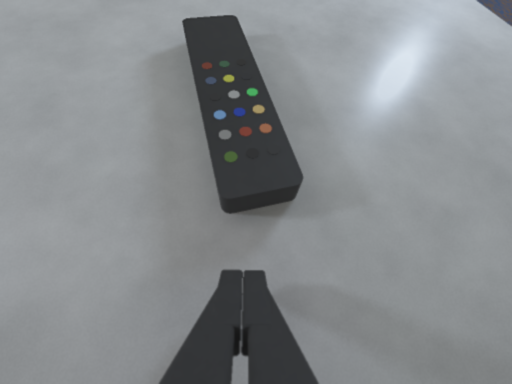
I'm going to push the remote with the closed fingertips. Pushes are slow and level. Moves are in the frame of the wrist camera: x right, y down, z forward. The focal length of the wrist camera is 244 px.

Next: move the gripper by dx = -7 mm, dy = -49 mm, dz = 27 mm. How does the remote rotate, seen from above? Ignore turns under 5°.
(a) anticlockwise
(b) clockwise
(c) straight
c
